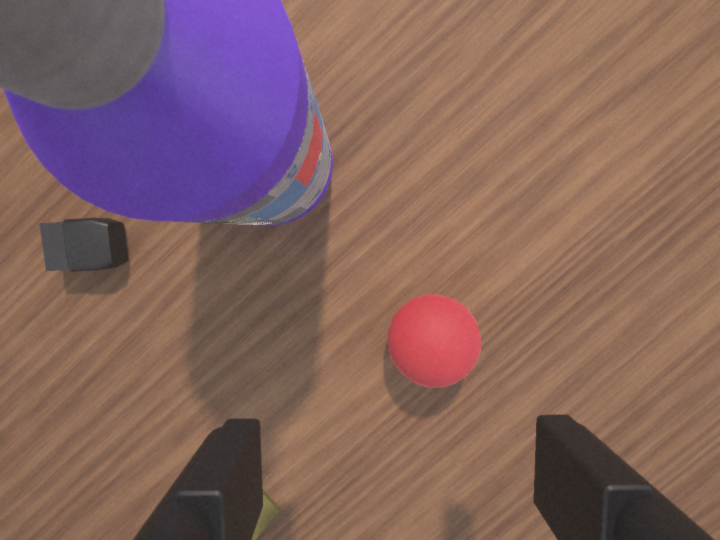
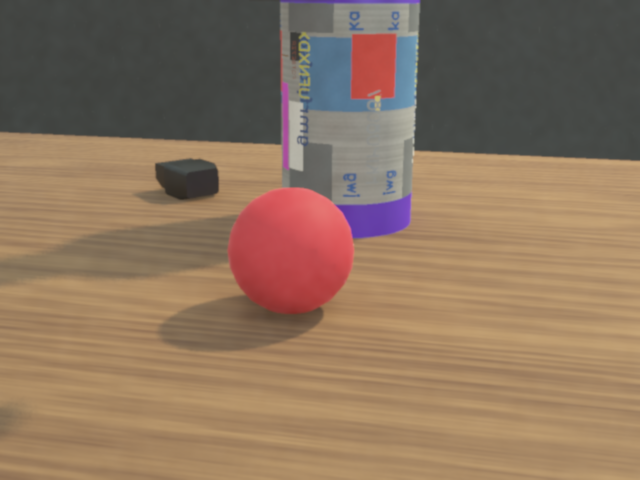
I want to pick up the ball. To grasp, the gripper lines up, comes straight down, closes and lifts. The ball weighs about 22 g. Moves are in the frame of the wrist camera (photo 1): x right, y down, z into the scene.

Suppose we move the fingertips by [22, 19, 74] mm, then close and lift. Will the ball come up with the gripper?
No.
